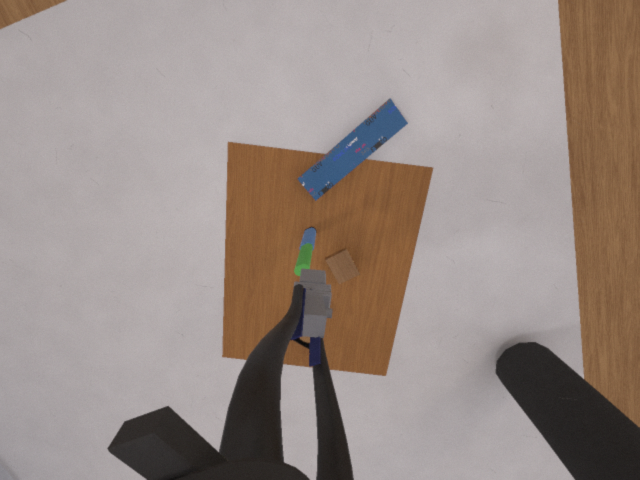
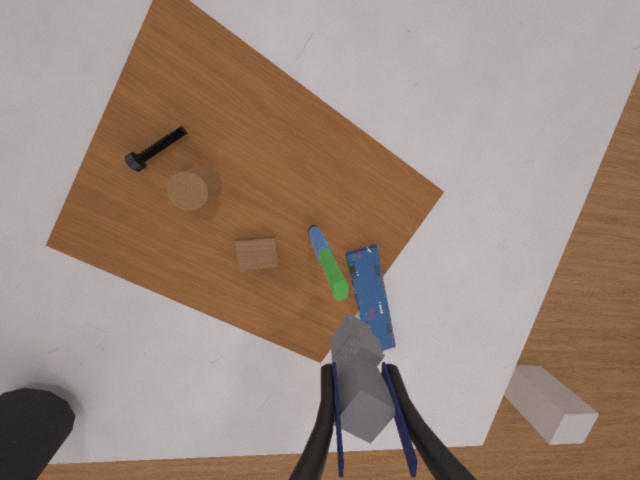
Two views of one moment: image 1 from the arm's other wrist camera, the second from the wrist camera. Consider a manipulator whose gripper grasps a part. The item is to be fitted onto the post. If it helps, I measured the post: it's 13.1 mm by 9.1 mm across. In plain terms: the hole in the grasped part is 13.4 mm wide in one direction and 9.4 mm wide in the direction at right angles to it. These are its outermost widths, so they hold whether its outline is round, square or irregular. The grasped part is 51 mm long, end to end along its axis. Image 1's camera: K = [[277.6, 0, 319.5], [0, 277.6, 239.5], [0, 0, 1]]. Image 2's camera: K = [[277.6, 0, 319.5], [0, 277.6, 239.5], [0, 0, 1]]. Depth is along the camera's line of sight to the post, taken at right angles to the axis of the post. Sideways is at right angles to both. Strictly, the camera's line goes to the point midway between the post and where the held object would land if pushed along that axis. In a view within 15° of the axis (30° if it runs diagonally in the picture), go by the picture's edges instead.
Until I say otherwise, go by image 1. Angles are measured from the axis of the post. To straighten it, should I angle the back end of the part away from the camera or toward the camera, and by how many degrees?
Toward the camera, 8.3 degrees
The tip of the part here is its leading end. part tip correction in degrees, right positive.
2.7
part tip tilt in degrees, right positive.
-2.7
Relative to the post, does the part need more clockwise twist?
No.
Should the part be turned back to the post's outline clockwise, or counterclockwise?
counterclockwise
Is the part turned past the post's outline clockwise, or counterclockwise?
clockwise
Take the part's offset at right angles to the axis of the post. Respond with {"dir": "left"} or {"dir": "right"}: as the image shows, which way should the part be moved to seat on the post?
{"dir": "left"}
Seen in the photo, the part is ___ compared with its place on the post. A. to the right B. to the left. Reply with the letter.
A
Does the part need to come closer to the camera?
No.
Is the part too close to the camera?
Yes.
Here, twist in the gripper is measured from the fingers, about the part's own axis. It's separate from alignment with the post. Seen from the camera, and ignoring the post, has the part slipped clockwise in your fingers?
Yes
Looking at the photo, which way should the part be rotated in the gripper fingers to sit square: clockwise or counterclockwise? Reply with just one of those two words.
counterclockwise
